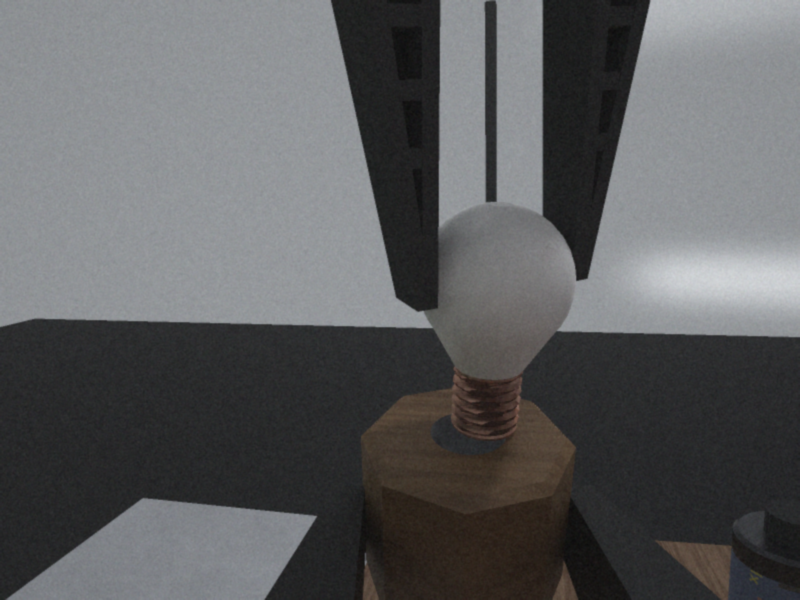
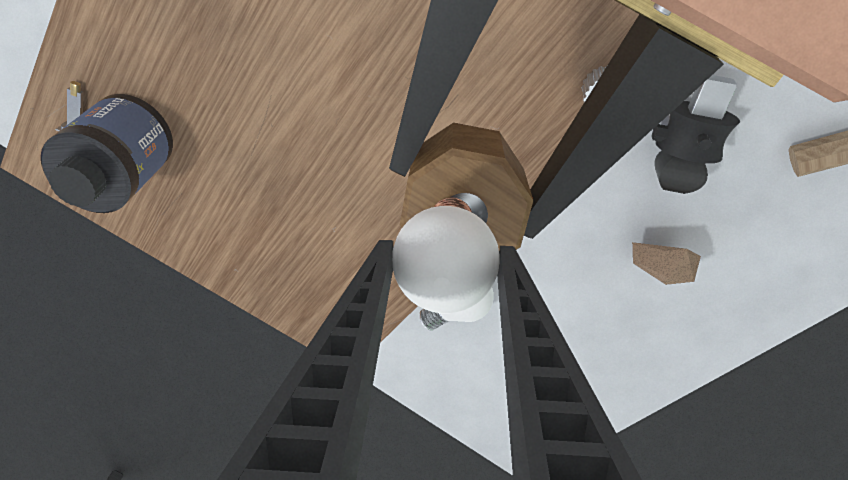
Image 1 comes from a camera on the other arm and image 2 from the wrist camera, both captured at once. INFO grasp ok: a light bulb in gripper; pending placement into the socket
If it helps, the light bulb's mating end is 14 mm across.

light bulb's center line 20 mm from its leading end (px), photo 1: [490, 336]
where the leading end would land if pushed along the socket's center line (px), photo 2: [451, 215]
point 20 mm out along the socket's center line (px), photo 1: [471, 345]
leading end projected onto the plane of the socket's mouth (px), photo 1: [483, 427]
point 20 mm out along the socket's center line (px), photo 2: [464, 240]
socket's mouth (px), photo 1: [468, 432]
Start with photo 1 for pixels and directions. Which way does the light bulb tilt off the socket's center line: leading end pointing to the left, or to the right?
left
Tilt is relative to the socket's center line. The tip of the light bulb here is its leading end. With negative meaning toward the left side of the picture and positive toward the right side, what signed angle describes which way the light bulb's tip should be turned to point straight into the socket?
+2°
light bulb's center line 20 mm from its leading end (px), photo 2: [448, 242]
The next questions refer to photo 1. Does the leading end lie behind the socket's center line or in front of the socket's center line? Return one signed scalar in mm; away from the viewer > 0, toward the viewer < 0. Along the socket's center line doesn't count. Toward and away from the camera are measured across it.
2
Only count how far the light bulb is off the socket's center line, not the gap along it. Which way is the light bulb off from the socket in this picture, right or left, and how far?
Right, 3 mm
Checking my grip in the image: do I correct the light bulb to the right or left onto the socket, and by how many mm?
Left, 3 mm
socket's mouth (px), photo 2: [463, 215]
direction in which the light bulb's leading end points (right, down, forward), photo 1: [-0.02, 0.94, 0.35]
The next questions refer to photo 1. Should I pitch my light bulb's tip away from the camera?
Yes.
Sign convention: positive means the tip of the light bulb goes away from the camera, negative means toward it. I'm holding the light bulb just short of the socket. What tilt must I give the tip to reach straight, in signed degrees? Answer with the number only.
2
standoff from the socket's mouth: 1 mm
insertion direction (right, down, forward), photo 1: [0.02, 0.93, 0.37]
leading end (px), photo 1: [483, 424]
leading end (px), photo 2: [451, 216]
